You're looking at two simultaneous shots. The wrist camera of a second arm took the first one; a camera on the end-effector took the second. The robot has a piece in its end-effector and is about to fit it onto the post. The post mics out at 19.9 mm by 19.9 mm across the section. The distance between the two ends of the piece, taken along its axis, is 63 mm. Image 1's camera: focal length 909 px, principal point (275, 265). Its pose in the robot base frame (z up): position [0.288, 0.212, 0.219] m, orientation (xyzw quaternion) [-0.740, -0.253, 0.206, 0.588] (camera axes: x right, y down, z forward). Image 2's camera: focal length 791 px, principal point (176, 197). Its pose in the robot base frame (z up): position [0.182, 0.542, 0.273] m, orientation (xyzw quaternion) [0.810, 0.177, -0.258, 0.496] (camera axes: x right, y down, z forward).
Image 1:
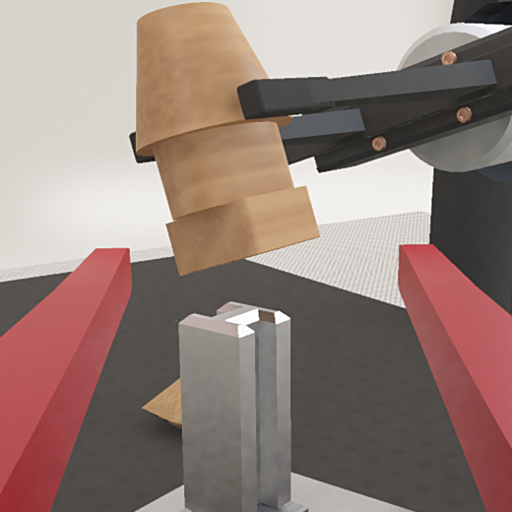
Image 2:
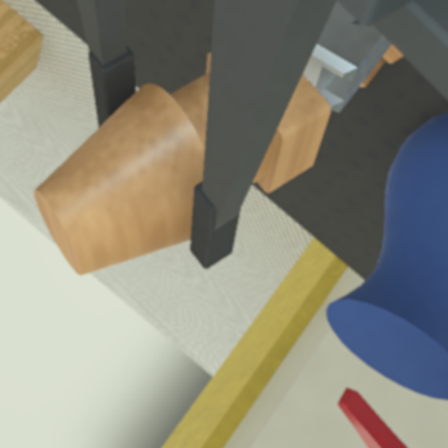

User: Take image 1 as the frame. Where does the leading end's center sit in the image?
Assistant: (250, 256)

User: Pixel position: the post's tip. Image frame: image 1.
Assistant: (234, 313)

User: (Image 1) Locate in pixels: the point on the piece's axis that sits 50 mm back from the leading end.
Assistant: (197, 65)

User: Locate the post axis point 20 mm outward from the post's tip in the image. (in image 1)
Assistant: (233, 235)

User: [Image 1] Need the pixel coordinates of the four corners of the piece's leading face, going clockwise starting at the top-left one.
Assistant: (176, 277), (245, 257), (323, 236), (257, 255)

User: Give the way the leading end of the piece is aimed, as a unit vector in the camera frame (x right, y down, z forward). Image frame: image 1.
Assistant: [0.27, 0.96, 0.02]

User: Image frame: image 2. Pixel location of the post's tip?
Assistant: (309, 76)

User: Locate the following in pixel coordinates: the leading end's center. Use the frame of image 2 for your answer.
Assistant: (285, 98)

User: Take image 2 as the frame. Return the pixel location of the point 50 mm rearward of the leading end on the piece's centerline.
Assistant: (107, 204)

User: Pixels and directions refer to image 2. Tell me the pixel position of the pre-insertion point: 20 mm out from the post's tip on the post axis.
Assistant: (266, 130)

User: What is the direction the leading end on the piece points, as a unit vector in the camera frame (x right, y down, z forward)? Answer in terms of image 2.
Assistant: [0.82, -0.50, 0.27]

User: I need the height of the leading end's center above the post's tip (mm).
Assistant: 13.5 mm

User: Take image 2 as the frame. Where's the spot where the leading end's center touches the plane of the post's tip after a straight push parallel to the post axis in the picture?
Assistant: (315, 61)

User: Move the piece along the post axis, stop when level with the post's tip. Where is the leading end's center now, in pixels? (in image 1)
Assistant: (251, 307)

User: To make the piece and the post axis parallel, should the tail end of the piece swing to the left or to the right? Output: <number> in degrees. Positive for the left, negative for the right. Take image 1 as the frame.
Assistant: -14.7

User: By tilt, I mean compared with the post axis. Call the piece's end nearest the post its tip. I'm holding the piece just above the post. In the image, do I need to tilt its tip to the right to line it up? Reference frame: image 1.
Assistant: No

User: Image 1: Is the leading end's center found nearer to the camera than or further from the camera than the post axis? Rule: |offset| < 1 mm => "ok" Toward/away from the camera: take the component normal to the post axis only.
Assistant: Further

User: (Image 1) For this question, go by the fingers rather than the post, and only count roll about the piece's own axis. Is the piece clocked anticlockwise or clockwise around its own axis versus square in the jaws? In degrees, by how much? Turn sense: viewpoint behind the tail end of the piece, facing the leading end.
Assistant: 0.0 deg

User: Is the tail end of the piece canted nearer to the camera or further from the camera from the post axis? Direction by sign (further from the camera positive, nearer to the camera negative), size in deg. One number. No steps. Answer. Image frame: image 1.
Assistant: 12.1

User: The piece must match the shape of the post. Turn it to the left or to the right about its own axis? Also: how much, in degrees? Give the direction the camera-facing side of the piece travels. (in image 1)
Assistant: Left, 1.2 deg

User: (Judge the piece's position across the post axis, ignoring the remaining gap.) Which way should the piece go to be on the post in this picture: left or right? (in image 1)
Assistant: left
